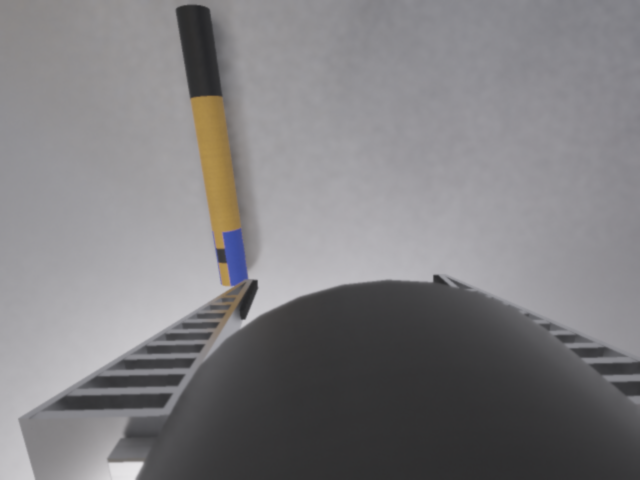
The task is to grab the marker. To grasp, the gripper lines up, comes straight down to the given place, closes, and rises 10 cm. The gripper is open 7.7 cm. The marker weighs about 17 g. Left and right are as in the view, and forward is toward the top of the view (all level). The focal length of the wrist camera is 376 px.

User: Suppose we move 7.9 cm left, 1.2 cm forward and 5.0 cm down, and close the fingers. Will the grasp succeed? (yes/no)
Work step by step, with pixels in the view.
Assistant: Open fingertips: [130, 230] and [267, 226]
Their height above the table: 0.6 cm
Way in: clear.
The fingers overlap it by 1.0 cm from their tips.
Width at the pads: 1.5 cm
Once gripped, the pads press on it about 5° from head-on.
Weight: about 17 g
Center of mass: [215, 157], 3.9 cm horizontally from the middle of where it's gripped
The pads can hold that.
Answer: yes

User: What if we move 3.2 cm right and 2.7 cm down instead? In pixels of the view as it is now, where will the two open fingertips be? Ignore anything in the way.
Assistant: [328, 263] and [478, 259]

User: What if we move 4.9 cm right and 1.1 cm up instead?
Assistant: [373, 293] and [559, 288]

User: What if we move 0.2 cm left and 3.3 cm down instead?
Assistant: [263, 260] and [410, 256]

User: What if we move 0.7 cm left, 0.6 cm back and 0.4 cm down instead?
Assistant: [244, 293] and [413, 289]
